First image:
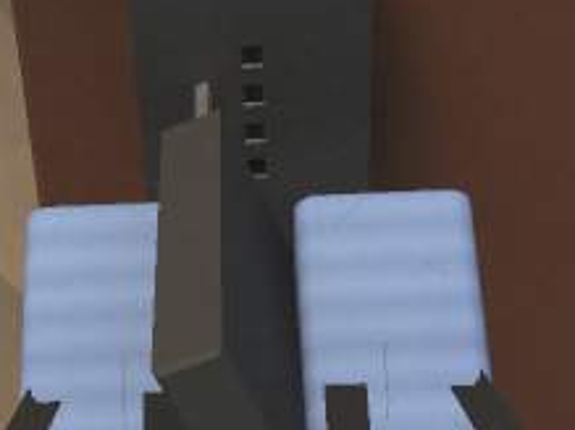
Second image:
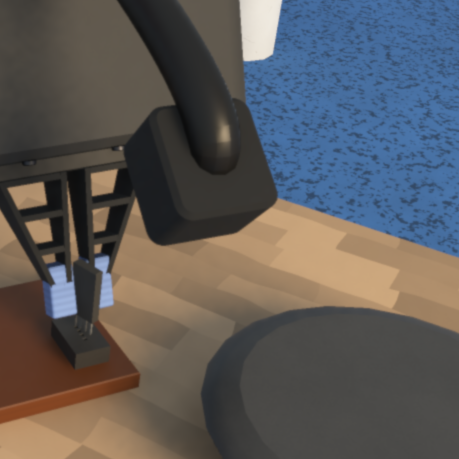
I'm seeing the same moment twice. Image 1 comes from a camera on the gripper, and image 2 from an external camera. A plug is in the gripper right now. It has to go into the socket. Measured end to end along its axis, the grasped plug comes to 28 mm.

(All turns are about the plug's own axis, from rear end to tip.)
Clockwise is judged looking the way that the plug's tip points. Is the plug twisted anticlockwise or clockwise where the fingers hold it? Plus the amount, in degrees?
Anticlockwise, 21°

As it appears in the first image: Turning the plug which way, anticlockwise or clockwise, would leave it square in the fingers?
Clockwise

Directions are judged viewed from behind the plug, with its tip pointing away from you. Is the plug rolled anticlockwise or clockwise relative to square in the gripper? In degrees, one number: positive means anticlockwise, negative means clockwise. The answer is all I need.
21
